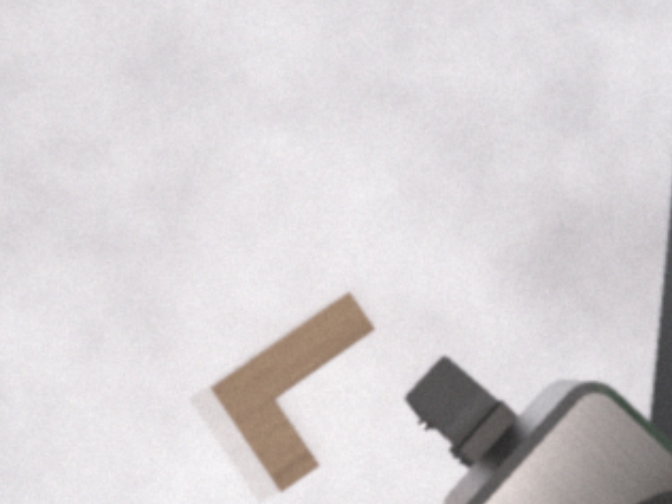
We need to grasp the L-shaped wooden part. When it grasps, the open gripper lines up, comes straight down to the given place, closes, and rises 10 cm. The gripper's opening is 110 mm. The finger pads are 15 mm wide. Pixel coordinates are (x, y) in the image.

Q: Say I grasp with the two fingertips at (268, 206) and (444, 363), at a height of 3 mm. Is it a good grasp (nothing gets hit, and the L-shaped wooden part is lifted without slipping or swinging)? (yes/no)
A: no
